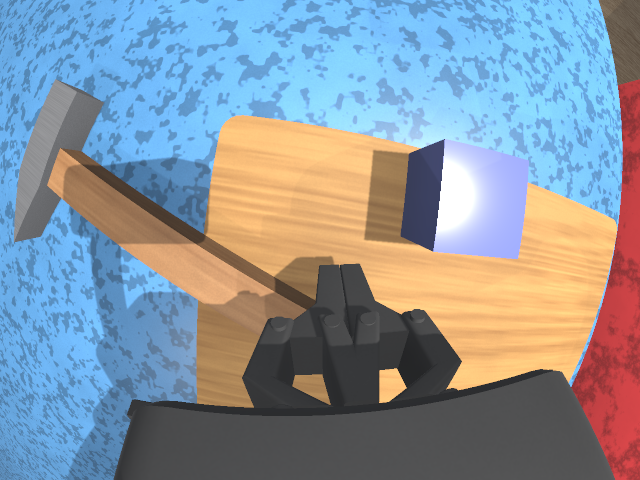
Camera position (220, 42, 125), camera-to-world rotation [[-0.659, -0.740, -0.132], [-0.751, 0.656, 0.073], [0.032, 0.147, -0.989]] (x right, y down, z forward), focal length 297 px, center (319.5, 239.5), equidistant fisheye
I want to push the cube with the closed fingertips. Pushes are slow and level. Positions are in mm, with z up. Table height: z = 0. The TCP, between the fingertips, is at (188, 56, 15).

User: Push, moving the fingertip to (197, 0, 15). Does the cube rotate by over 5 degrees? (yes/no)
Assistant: yes

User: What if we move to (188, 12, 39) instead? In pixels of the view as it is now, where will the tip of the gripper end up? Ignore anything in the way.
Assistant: (450, 214)
